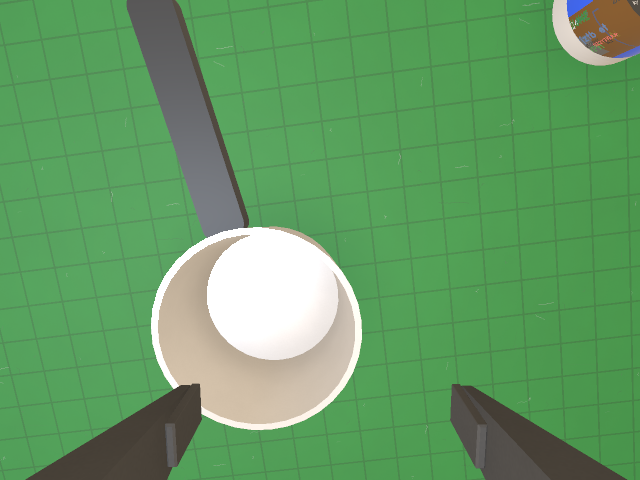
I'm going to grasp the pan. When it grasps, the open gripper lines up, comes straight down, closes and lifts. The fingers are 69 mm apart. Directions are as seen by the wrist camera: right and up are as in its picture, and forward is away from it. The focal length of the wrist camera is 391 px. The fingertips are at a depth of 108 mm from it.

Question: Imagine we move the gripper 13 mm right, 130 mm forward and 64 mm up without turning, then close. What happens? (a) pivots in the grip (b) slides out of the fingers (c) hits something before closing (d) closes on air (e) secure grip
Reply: c

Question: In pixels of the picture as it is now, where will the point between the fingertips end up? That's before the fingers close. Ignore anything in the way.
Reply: [343, 208]

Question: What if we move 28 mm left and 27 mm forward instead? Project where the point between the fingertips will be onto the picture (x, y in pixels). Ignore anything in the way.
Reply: [242, 369]

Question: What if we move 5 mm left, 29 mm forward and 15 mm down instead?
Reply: [310, 410]

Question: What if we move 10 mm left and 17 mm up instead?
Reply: [290, 339]

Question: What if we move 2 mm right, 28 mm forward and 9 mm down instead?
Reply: [330, 392]

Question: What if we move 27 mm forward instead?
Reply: [324, 369]

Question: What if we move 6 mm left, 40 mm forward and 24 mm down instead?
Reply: [307, 421]
